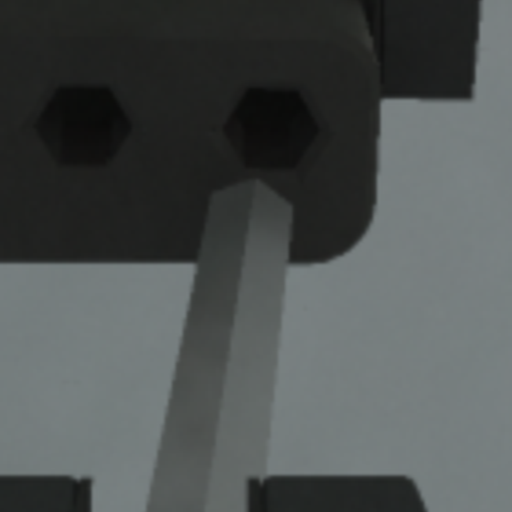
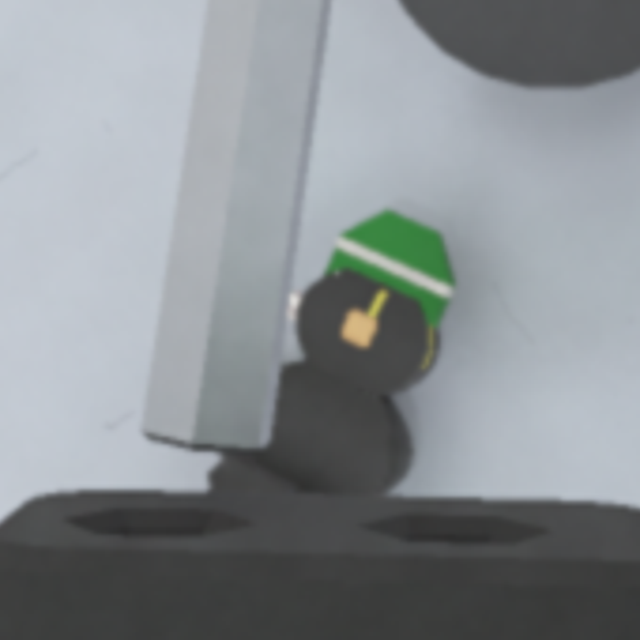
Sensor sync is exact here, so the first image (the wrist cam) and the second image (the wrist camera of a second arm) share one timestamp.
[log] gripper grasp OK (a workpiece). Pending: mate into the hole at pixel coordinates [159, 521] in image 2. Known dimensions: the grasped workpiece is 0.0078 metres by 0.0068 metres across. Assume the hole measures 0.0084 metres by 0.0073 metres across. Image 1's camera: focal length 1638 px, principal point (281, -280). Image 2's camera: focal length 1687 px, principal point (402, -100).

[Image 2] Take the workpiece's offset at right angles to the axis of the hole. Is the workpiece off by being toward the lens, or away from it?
Away from the lens, 6 mm.

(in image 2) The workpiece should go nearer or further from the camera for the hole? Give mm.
Nearer, 6 mm.

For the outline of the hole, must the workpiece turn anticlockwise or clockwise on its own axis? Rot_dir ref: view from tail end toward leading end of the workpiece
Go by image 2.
clockwise
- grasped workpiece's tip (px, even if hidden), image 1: (249, 218)
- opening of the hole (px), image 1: (271, 134)
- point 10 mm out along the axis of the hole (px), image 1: (276, 189)
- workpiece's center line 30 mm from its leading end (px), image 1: (215, 440)
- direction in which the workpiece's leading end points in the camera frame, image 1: [0.05, -0.18, 0.98]
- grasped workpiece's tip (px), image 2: (205, 444)
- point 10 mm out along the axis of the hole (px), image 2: (169, 328)
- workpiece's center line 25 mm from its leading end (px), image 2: (268, 14)
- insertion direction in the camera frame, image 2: [-0.03, 0.98, -0.20]
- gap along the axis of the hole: 3 mm
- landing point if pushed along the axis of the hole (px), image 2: (202, 505)
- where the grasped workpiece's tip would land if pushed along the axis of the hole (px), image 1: (248, 199)

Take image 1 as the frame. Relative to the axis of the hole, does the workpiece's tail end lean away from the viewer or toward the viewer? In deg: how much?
toward, 1 degree
